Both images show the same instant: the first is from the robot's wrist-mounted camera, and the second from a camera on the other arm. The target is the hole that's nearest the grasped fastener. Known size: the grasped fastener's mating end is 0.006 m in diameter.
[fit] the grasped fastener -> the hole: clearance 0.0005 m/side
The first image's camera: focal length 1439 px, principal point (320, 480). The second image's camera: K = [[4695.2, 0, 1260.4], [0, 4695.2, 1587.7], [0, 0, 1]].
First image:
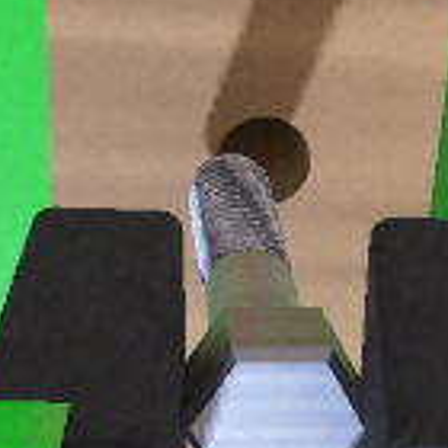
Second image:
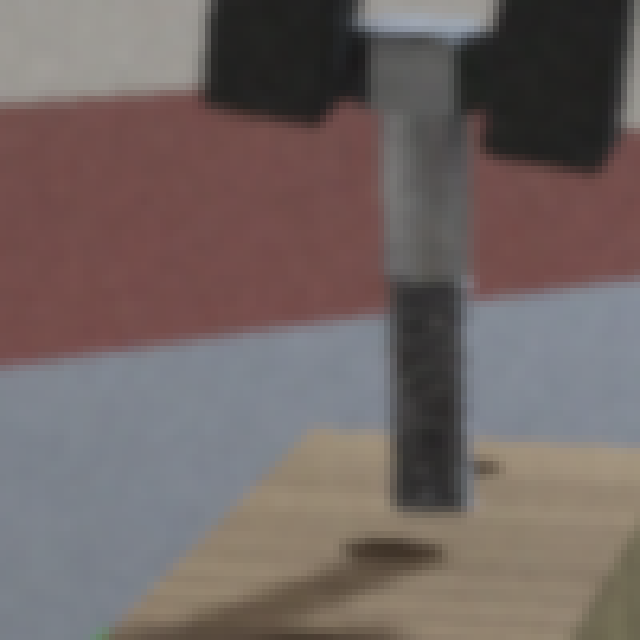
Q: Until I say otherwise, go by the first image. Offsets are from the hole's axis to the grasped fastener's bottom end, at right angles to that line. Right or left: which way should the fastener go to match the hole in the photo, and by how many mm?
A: Right, 2.9 mm
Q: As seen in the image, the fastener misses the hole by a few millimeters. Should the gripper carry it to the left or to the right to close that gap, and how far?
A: To the right, 2.9 mm
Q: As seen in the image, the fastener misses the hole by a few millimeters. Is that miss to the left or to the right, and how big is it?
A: To the left, 2.9 mm
